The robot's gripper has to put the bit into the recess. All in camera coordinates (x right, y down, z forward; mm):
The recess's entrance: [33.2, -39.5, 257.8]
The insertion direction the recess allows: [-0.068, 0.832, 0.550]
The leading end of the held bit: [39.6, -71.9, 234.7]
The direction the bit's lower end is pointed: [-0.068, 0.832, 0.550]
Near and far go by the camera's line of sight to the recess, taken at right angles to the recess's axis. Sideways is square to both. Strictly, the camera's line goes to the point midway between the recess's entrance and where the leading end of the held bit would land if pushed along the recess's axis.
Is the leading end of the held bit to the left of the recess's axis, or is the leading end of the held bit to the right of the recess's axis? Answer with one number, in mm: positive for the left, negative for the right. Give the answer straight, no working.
-3.9

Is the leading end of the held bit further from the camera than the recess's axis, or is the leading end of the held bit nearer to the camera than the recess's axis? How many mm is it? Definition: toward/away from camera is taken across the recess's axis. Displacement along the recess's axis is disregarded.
Nearer, 0.8 mm

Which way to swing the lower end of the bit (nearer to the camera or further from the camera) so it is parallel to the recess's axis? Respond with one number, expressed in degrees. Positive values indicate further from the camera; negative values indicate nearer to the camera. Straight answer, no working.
0

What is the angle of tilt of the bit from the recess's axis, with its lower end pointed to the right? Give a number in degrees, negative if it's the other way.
0
